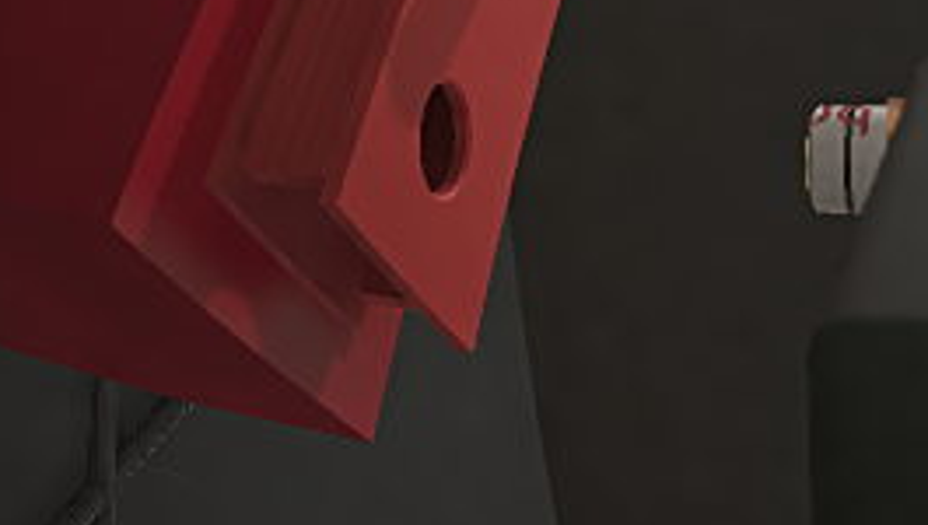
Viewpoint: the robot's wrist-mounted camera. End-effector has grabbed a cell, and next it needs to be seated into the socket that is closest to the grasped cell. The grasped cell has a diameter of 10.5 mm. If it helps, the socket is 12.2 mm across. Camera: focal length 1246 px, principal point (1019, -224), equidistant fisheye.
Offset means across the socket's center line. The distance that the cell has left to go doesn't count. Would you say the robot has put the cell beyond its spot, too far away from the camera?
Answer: No
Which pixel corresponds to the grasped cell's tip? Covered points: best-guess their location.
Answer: (814, 159)
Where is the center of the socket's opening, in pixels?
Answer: (446, 139)
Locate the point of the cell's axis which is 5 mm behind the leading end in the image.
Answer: (865, 160)
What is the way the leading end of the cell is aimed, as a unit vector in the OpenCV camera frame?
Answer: [-1.00, 0.00, 0.00]
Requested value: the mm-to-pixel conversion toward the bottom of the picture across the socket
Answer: 9.3
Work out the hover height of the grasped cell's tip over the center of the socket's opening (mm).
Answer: 40.6 mm
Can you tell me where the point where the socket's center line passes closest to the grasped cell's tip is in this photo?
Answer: (819, 162)
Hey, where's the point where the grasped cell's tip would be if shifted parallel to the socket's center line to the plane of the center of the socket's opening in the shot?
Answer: (435, 135)
